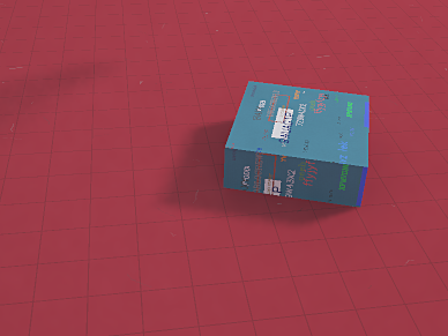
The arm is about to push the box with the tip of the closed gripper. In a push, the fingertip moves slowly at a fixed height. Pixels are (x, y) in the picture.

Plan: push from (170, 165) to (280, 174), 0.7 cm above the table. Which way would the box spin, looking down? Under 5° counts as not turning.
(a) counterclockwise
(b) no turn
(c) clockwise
a
